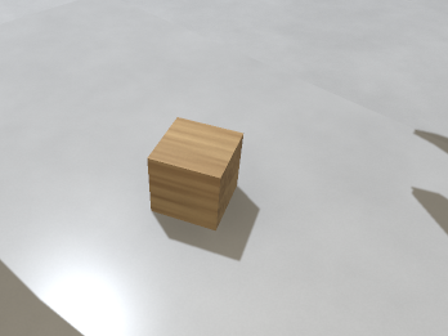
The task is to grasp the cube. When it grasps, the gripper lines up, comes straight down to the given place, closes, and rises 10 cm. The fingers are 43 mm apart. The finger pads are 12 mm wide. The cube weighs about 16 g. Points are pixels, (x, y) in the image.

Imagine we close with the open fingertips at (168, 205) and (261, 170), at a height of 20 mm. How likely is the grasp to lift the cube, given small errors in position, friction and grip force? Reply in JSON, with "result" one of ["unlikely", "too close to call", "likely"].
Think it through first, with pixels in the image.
Way in: clear.
The fingers overlap it by 10 mm from their tips.
They meet a corner or a slope.
That's too steep for friction to hold.
Answer: {"result": "unlikely"}
